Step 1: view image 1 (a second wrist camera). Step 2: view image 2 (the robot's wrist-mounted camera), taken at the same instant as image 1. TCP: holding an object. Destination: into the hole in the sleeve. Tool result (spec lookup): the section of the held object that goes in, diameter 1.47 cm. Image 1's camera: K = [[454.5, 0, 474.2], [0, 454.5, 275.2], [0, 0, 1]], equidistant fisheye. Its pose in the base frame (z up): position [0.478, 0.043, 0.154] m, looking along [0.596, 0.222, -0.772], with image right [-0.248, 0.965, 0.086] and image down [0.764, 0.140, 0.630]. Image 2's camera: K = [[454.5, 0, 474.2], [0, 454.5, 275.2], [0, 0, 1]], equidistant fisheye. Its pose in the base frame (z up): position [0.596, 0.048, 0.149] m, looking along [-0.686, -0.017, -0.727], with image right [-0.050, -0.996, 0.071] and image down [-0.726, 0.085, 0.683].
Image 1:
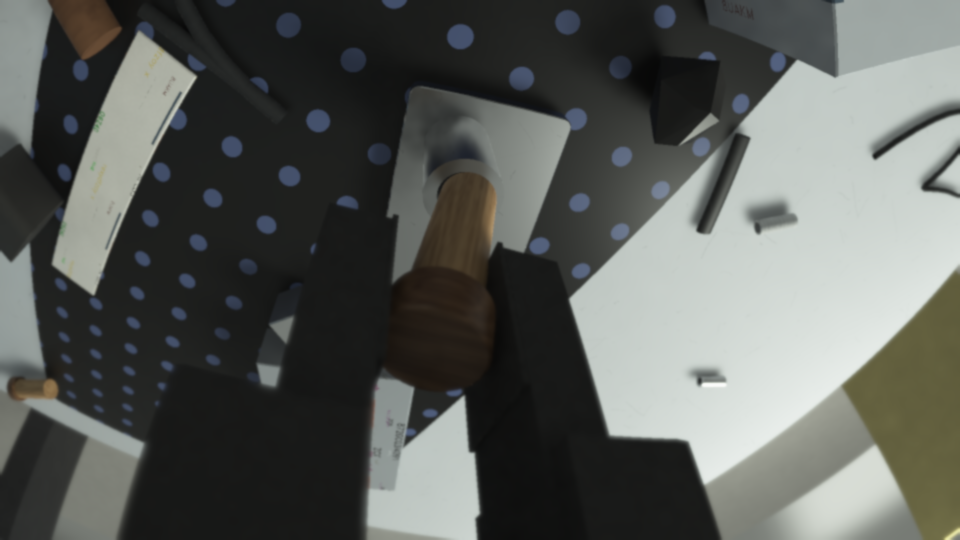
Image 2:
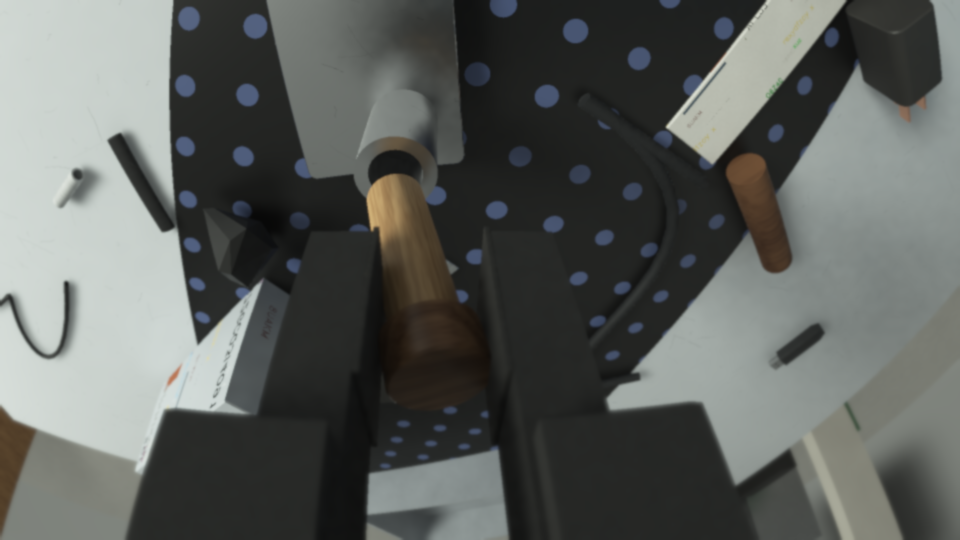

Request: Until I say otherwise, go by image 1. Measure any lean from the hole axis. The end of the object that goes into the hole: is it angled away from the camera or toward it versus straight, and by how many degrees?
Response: Away from the camera, 5°
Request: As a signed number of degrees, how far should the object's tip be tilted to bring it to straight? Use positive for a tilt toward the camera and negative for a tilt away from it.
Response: +5°
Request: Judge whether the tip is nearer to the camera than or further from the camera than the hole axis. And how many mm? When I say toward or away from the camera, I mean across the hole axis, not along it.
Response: Nearer, 3.0 mm
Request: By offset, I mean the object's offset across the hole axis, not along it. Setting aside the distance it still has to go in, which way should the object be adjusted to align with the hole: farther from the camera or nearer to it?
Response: Farther
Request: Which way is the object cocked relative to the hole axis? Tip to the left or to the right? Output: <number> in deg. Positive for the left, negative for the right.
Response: -10
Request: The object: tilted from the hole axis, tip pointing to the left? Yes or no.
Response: No
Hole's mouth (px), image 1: [463, 196]
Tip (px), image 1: [468, 198]
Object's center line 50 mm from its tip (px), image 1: [436, 325]
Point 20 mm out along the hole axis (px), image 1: [469, 236]
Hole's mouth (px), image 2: [395, 174]
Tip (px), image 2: [395, 198]
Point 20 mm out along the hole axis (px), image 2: [389, 217]
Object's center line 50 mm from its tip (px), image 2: [433, 351]
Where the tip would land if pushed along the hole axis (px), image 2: [396, 184]
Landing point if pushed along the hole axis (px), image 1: [466, 185]
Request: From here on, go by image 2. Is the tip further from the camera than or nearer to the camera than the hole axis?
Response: Further
